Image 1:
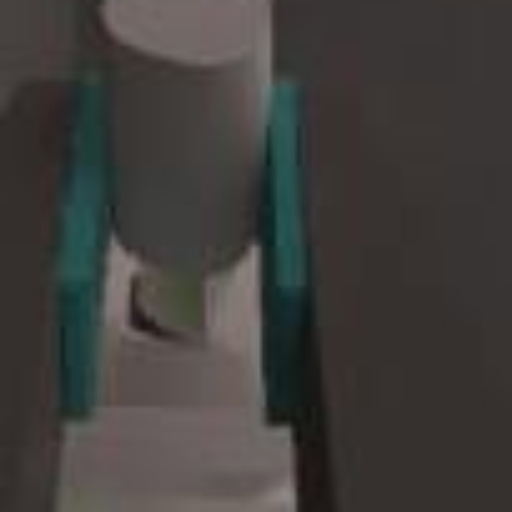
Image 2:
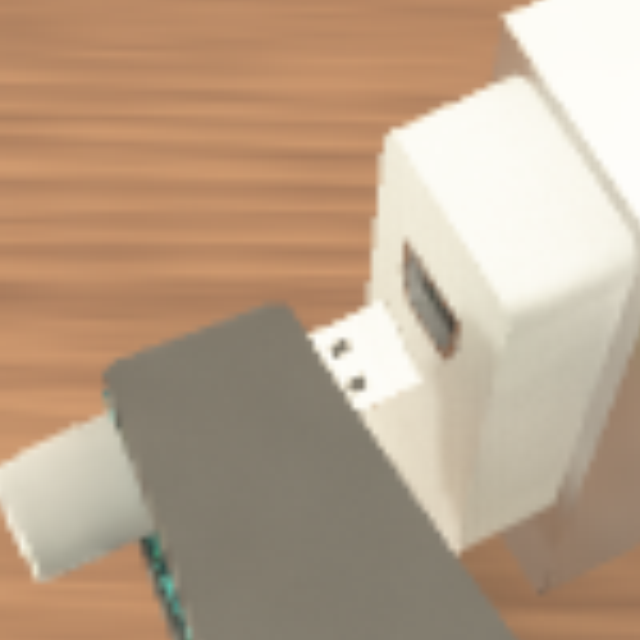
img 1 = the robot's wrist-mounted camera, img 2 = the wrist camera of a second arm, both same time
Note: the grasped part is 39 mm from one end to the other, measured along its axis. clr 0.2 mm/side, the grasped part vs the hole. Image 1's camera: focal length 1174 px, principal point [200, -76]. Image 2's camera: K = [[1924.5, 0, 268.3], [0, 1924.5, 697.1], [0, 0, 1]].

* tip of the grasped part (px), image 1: [184, 298]
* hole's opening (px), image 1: [166, 301]
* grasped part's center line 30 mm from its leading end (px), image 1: [186, 87]
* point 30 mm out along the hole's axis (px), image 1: [168, 107]
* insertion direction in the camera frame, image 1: [-0.03, 0.77, 0.64]
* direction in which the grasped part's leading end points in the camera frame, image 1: [-0.02, 0.77, 0.63]
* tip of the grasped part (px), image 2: [395, 346]
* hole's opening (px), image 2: [429, 306]
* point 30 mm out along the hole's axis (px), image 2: [144, 444]
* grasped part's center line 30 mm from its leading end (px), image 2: [102, 486]
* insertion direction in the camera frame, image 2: [0.88, -0.45, 0.15]
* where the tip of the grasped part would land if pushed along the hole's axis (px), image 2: [446, 321]
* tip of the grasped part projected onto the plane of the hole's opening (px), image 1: [183, 328]
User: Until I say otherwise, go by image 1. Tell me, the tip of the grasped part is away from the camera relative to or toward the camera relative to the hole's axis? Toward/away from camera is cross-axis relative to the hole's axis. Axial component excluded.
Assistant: toward
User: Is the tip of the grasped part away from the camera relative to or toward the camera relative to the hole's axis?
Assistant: toward
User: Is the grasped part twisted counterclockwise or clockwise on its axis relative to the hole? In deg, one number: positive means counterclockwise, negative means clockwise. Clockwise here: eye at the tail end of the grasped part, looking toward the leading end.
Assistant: -21
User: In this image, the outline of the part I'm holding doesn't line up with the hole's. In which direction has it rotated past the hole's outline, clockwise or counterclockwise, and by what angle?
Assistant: Clockwise, 21°.
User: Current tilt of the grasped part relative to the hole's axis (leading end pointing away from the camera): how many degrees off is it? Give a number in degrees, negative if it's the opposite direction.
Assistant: -1
